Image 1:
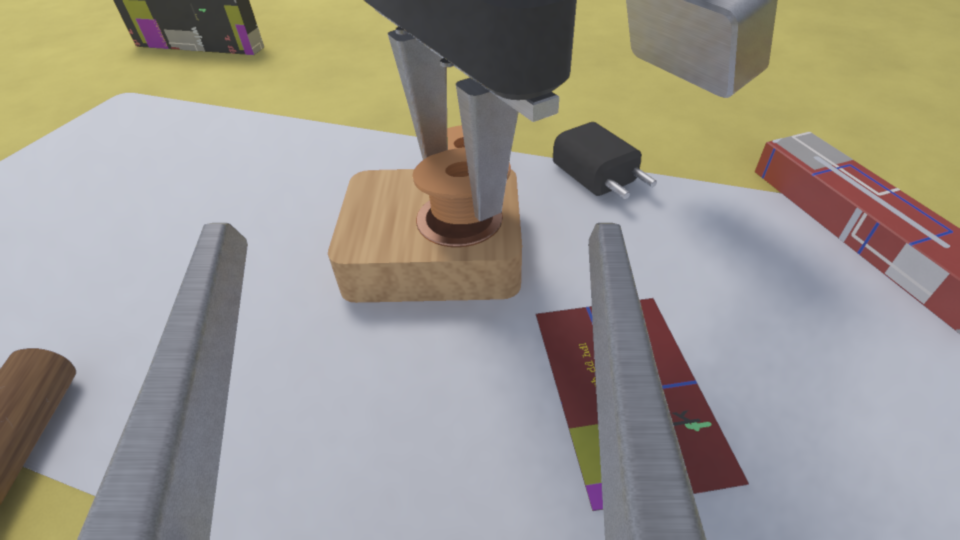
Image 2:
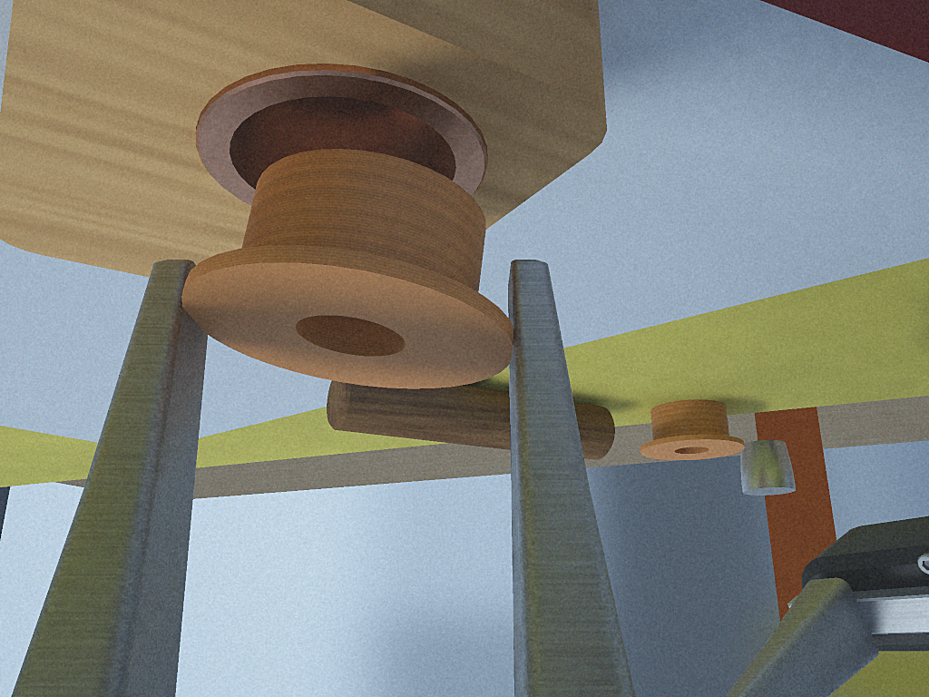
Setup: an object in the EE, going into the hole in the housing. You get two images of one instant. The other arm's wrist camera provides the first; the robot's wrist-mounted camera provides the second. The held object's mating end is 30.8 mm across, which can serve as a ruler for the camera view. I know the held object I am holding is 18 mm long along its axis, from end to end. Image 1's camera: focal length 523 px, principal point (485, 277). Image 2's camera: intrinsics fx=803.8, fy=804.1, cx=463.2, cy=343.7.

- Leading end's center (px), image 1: (465, 204)
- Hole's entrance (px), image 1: (459, 216)
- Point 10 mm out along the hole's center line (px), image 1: (457, 198)
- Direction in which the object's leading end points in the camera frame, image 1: [0.08, 0.77, 0.63]
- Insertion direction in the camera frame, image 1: [0.03, 0.70, 0.71]
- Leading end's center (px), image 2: (372, 215)
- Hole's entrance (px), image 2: (344, 165)
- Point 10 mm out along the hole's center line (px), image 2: (341, 230)
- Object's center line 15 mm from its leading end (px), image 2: (354, 318)
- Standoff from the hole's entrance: 8.6 mm
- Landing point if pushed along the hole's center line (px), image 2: (374, 160)
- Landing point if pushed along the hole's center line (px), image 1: (466, 220)

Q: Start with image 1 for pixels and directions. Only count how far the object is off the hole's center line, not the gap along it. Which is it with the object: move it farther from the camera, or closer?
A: Move it farther from the camera, 3.2 mm.

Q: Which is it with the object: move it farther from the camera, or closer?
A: Move it farther from the camera, 3.2 mm.

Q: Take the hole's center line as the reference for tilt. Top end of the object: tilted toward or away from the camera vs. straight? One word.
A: away

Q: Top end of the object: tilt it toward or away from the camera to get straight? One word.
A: toward

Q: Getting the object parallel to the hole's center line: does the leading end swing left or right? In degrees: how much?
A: Left, 2 degrees

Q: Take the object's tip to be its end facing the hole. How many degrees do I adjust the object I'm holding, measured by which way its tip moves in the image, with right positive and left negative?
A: -2°
